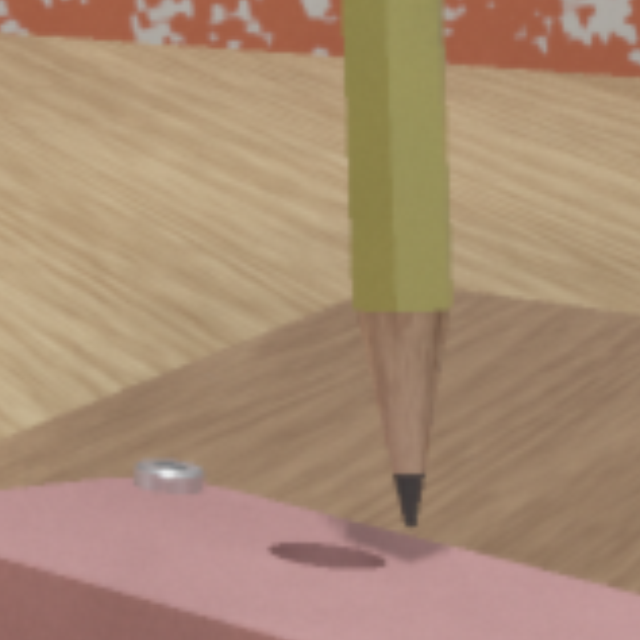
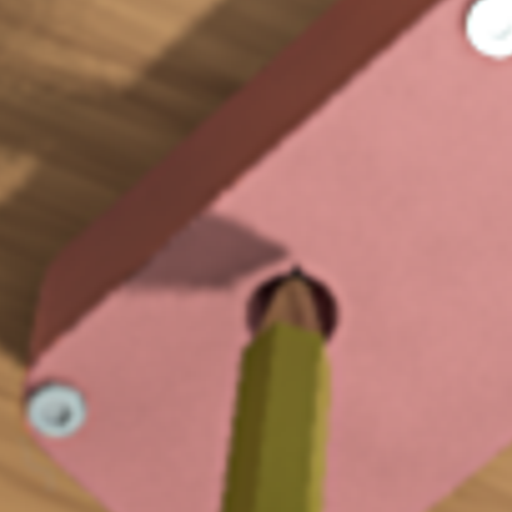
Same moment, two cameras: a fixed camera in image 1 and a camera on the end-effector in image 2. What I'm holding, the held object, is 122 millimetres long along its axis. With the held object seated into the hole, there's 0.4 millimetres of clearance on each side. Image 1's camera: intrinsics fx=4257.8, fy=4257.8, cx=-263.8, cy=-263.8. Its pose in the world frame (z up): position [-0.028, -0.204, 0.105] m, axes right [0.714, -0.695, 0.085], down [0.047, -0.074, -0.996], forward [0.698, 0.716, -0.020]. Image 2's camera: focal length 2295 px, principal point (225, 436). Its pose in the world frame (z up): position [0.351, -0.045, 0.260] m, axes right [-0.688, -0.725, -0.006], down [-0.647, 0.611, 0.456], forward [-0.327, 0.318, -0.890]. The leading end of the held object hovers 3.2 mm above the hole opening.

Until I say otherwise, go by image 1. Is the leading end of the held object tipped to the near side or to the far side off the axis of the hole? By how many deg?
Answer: 3° to the near side
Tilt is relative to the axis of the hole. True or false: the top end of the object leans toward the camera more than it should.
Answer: False
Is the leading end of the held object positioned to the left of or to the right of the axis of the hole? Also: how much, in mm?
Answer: 6.9 mm right
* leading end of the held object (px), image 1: (410, 526)
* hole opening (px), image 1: (327, 555)
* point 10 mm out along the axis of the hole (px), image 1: (337, 442)
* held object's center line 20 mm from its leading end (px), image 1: (402, 297)
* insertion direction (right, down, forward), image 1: [-0.08, 1.00, 0.02]
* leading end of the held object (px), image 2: (296, 268)
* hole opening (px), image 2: (291, 315)
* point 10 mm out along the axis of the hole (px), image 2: (293, 354)
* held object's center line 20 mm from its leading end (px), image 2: (286, 366)
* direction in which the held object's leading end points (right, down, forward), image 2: [0.08, -0.55, 0.83]
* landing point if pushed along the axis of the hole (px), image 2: (296, 256)
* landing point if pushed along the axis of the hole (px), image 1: (407, 563)
